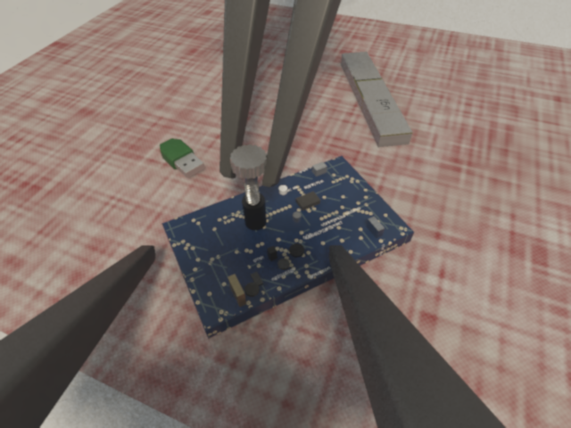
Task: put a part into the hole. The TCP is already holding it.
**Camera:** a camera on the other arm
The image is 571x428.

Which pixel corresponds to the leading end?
(253, 200)
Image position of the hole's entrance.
(253, 200)
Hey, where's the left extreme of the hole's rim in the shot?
(245, 201)
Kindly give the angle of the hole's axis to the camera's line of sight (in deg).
42
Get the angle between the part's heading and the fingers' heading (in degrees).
43
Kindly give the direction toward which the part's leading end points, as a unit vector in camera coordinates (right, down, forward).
[0.02, 0.64, 0.77]
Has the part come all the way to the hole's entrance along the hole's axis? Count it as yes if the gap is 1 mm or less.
Yes
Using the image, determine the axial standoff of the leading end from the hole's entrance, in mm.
0.2
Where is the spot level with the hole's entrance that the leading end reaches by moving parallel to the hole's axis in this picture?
(253, 200)
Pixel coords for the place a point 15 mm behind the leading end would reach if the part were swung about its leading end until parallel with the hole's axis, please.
(250, 175)
